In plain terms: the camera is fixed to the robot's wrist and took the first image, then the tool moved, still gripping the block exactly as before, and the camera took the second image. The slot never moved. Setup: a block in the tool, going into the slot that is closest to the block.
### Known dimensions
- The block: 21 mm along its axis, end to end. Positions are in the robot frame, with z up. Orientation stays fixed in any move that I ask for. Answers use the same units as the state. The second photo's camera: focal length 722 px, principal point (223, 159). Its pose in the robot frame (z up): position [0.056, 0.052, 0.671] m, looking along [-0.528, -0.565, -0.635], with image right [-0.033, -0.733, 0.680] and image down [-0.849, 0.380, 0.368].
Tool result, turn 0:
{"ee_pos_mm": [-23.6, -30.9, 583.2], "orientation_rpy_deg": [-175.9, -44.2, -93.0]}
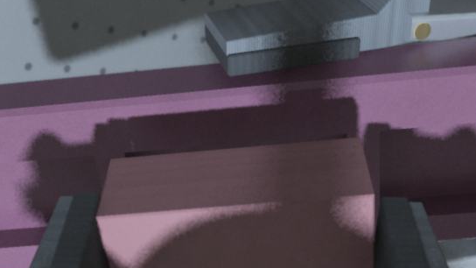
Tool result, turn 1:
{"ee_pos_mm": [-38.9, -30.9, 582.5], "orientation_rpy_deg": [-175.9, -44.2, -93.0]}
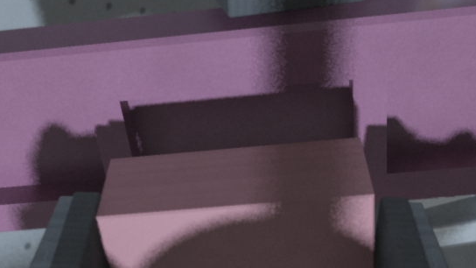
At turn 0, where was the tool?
[-23.6, -30.9, 583.2]

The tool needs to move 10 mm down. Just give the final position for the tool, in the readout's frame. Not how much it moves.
[-38.9, -30.9, 572.5]
